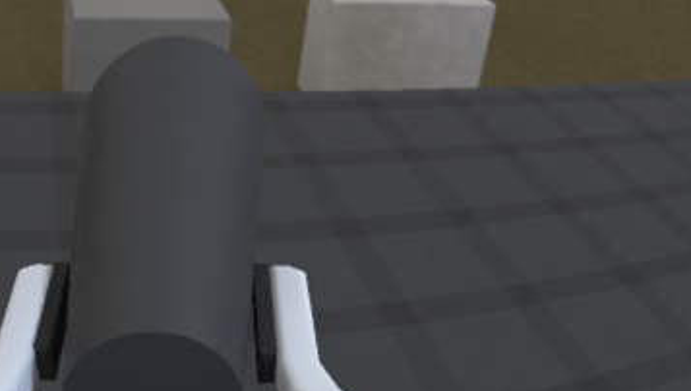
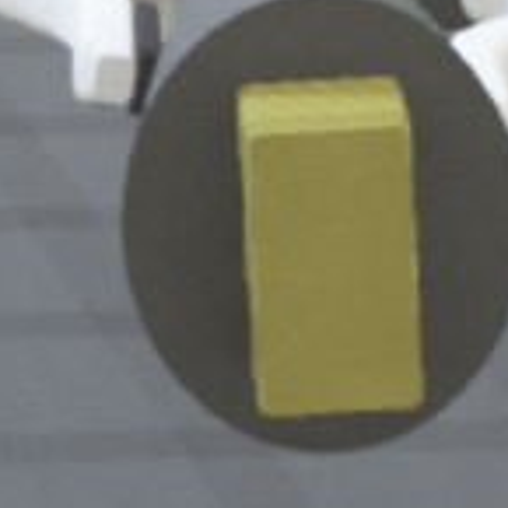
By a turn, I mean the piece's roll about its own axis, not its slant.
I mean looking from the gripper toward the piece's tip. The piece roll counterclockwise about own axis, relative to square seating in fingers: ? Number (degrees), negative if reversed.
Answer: -12.4

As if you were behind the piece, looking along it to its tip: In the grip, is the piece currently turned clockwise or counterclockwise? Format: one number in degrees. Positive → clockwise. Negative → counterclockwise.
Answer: 12.4

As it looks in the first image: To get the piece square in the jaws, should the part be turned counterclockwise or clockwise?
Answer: counterclockwise

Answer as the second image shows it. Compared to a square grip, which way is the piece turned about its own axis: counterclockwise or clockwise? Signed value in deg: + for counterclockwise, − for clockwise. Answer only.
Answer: 12.4
